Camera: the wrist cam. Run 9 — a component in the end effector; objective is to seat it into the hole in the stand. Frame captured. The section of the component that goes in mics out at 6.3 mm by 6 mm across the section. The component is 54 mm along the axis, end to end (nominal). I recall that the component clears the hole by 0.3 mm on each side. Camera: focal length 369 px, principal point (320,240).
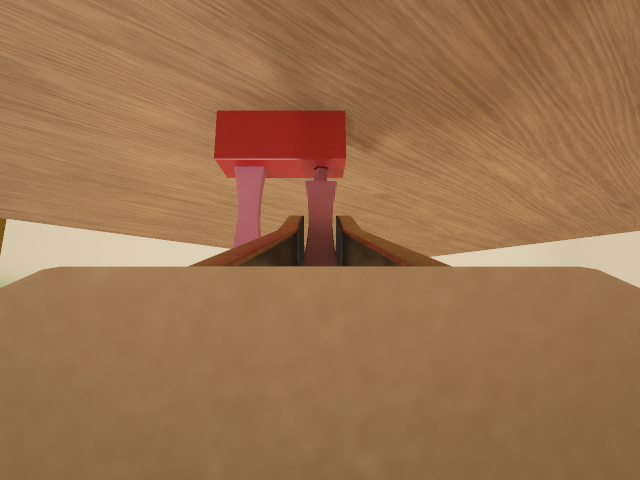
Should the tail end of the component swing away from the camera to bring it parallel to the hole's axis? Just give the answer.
yes

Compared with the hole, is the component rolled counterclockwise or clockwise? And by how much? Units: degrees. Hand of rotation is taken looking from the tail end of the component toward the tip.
Can't tell exactly from this view: somewhere between 8° clockwise and 28° counterclockwise. I'd look again from closer, or from another side.

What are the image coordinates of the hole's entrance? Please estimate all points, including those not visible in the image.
(321,169)

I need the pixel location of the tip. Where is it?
(321,171)

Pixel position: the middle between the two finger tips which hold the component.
(320,240)

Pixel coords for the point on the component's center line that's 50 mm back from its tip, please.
(320,262)

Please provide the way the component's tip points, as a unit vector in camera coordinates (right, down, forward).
[0.01, -0.83, 0.55]

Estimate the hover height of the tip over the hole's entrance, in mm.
1.3 mm

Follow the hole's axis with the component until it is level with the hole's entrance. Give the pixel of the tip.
(321,169)

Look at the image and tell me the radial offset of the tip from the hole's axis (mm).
0.0 mm
